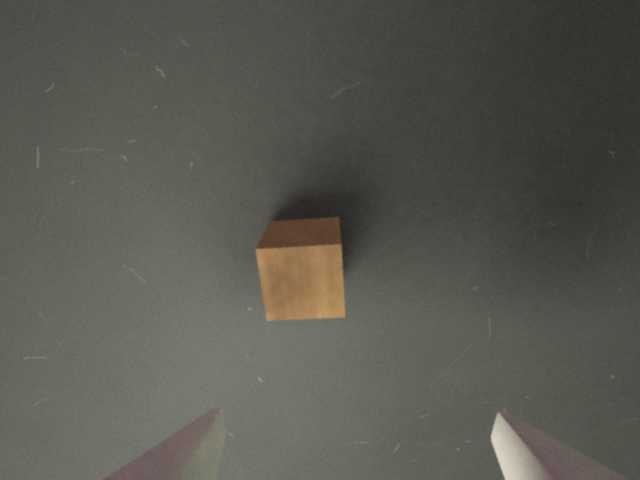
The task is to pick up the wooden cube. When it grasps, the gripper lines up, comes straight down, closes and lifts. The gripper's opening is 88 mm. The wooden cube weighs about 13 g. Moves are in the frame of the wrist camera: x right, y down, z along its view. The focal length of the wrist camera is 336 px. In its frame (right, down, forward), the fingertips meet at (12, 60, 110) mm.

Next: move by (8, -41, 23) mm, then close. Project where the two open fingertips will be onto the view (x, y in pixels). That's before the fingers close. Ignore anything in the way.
(261, 287) and (485, 288)

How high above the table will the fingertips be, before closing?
10 mm

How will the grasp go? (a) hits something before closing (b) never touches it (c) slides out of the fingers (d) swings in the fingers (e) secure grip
e

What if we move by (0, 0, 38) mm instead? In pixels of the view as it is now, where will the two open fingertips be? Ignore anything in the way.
(248, 374) and (448, 377)

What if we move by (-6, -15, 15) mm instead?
(218, 358) and (456, 361)
